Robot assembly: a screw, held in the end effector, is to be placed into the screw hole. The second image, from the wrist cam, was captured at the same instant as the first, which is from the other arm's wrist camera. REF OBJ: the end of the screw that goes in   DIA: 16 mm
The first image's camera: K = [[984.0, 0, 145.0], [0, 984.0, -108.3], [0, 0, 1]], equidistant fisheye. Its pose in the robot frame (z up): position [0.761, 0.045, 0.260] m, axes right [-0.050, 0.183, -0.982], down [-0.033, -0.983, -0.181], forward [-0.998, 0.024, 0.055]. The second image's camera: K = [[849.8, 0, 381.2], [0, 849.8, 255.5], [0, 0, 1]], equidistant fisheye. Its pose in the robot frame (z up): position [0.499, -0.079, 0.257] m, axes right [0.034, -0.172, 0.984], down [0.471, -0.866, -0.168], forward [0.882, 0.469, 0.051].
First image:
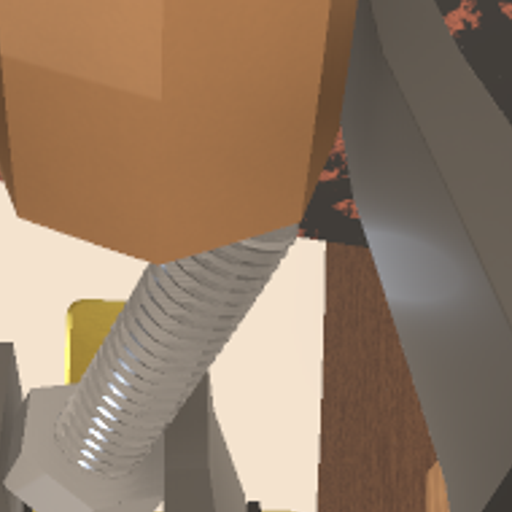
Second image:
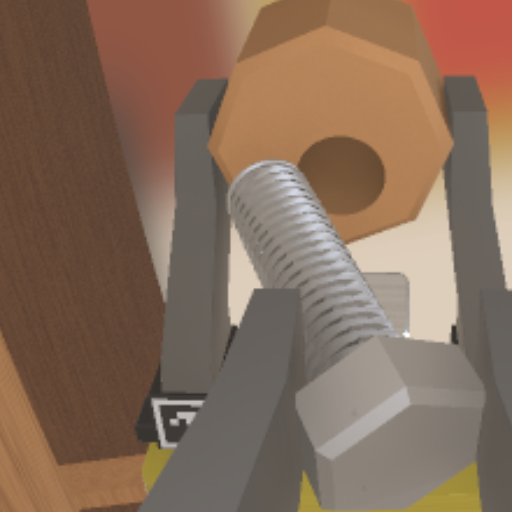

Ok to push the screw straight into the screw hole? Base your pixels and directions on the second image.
Not yet. Swing the screw's tail end 24 degrees left and 4 degrees to the near side, pivoting on its tip. Move the screw 13.7 mm right and 2.7 mm to the near side. Then guide it straight in.
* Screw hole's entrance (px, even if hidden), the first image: (143,172)
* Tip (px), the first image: (248,206)
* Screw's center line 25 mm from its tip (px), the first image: (172,328)
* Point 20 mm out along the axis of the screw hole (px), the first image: (143,272)
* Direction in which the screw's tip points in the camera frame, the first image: [0.39, -0.87, -0.30]
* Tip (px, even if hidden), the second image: (265,192)
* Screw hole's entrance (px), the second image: (340,176)
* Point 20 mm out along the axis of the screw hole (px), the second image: (336,230)
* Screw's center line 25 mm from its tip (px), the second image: (308,275)
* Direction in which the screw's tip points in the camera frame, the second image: [-0.39, -0.61, 0.69]
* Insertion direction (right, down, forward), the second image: [0.00, -0.54, 0.84]
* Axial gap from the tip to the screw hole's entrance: 6.1 mm
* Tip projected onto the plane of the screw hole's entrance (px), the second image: (269,177)
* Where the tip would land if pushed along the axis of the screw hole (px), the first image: (251,173)

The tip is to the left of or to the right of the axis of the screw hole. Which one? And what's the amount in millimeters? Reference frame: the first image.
14.0 mm right

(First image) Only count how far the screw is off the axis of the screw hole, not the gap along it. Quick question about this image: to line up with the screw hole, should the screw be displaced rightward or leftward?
It should be displaced leftward.

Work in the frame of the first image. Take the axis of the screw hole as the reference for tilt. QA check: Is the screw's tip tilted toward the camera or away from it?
The tip is tilted 10° away from the camera.
